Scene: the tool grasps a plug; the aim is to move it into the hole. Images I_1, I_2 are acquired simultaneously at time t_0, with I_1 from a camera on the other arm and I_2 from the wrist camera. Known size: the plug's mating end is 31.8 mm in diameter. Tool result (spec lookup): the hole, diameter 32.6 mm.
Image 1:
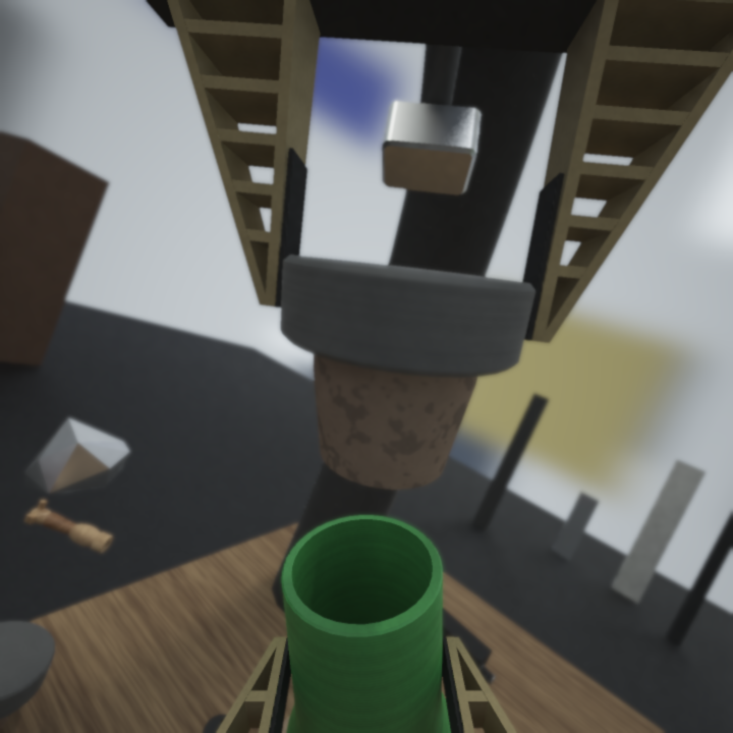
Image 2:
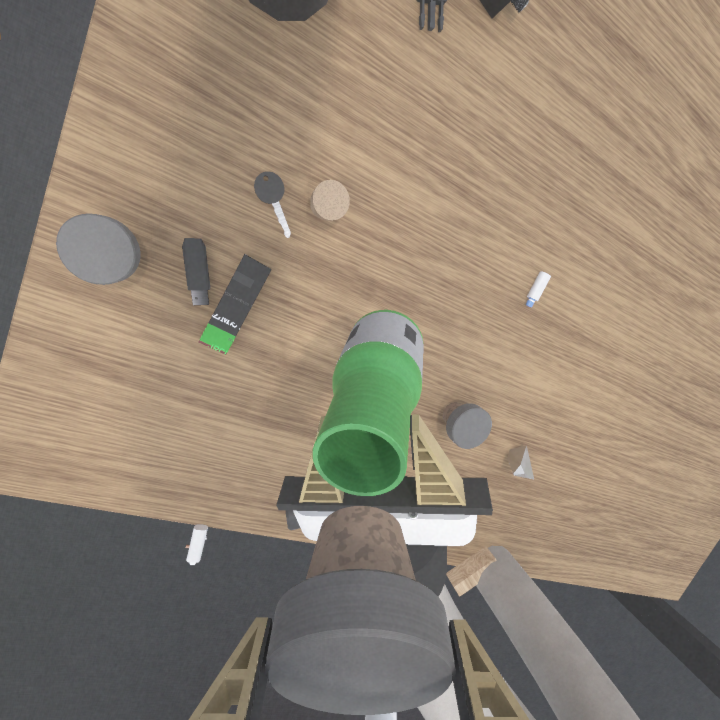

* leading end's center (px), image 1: (382, 452)
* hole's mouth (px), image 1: (362, 562)
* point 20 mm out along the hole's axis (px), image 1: (358, 485)
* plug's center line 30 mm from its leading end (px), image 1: (401, 311)
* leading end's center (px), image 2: (361, 532)
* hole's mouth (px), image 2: (358, 462)
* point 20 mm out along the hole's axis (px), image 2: (348, 504)
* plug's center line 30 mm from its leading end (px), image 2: (360, 641)
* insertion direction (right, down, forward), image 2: [0.16, -0.48, 0.86]
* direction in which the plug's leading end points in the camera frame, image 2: [0.01, -0.51, 0.86]
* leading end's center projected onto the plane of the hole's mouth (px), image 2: (372, 467)
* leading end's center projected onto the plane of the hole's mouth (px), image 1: (385, 568)
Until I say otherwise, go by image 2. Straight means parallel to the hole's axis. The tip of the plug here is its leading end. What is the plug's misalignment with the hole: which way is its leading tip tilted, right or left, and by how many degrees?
Left, 9.0 degrees
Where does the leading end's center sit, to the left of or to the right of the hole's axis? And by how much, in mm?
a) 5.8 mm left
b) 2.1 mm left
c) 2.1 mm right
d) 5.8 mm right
d
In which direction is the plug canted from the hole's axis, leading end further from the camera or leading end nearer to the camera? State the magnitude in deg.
nearer, 0.4°
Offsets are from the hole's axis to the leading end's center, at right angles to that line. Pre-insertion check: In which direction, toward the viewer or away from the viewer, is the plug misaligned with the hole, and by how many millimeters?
Away from the viewer, 0.8 mm
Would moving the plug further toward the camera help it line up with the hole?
Yes
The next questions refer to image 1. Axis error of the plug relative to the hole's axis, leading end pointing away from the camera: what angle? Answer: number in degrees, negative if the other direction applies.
2.8
